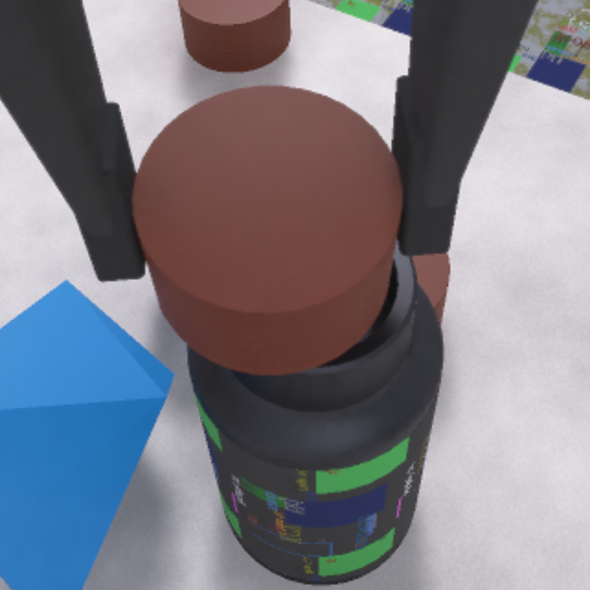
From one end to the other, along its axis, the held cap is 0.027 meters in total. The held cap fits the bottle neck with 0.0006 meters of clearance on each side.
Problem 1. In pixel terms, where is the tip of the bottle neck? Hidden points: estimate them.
(311, 277)
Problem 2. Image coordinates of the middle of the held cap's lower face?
(270, 263)
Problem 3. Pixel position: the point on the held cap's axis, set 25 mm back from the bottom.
(266, 195)
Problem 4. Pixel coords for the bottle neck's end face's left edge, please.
(212, 282)
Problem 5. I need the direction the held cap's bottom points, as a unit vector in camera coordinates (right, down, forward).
[0.07, 0.56, 0.83]
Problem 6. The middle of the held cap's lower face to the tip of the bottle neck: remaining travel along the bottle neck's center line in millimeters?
5.7 mm
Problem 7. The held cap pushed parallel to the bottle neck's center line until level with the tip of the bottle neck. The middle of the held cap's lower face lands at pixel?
(272, 279)
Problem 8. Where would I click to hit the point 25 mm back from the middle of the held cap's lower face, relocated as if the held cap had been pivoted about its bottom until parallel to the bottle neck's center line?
(263, 183)
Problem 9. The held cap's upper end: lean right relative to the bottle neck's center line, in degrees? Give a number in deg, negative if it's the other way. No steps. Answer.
1
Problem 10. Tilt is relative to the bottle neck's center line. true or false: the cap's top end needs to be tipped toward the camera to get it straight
false
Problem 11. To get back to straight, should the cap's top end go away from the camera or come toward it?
Away
